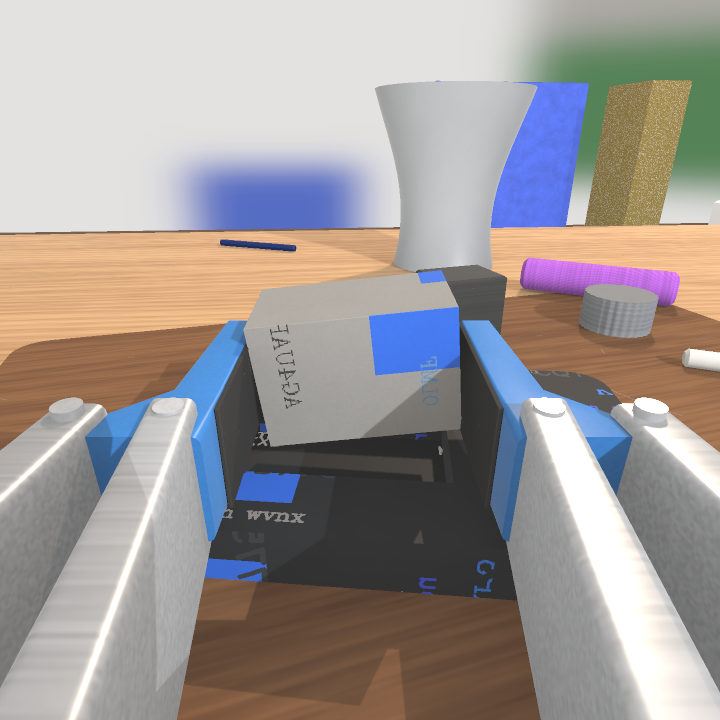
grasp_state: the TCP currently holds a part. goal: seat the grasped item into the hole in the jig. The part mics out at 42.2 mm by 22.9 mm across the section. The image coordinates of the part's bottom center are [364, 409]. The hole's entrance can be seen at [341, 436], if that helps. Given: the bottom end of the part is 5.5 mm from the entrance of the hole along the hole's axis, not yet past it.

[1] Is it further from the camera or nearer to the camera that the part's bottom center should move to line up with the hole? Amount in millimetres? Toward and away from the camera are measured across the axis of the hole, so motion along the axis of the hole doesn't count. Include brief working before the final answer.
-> Bottom at [364, 409], hole at [341, 436]
Gap along the axis ≈ 5.5 mm
Pushed straight in, it lands at [364, 429]
Its miss has a component of 7.5 px further from the camera
Scale that way ≈ 2.22 px/mm
Offset = 7.5 / 2.22 = 3.4 mm
So: 3.4 mm nearer

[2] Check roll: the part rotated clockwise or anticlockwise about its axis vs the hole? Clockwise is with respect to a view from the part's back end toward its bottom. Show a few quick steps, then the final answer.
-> Across its bottom, its midline runs from [277, 417] to [452, 401]
Matched to the hole, that would run from [279, 413] to [453, 405]
So it's rolled about 5° anticlockwise
So: Anticlockwise

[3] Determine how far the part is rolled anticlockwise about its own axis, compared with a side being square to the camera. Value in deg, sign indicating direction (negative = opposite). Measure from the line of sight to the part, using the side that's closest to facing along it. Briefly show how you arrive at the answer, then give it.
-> Across its bottom, its midline runs from [277, 417] to [452, 401]
Square to the camera, that would run from [277, 420] to [451, 398]
So it's rolled about 3° clockwise
So: -3

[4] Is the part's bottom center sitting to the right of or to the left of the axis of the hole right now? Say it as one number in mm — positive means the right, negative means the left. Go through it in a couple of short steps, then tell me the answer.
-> Bottom at [364, 409], hole at [341, 436]
Gap along the axis ≈ 5.5 mm
Pushed straight in, it lands at [364, 429]
Its miss has a component of 22.7 px to the right
Scale that way ≈ 4.14 px/mm
Offset = 22.7 / 4.14 = 5.5 mm
So: 5.5

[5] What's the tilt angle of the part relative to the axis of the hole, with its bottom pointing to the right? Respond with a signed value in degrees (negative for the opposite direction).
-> 7

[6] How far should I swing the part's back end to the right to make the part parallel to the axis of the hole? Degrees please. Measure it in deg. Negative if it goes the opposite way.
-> 7

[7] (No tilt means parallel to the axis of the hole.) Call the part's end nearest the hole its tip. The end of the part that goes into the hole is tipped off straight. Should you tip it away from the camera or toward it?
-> toward

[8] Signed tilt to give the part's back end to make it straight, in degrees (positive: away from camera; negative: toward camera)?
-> +4°
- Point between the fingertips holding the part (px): [358, 361]
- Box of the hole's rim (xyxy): [216, 400, 453, 483]
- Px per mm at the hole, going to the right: 4.2
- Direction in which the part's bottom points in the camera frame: [0.11, 0.88, 0.46]
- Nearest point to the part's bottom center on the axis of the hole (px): [341, 416]
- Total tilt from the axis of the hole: 8 degrees
